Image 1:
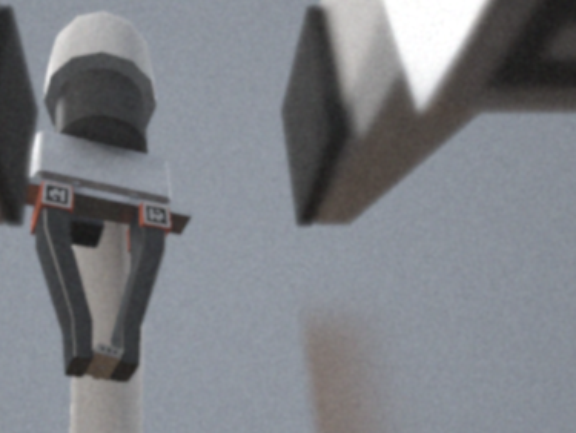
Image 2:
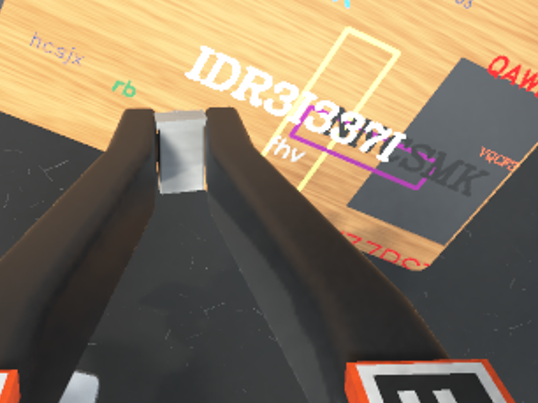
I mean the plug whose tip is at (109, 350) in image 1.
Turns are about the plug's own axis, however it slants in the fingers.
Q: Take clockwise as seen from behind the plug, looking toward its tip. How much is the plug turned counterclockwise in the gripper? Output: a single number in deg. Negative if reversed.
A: 9

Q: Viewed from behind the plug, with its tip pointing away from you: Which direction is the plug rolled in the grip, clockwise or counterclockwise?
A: Counterclockwise
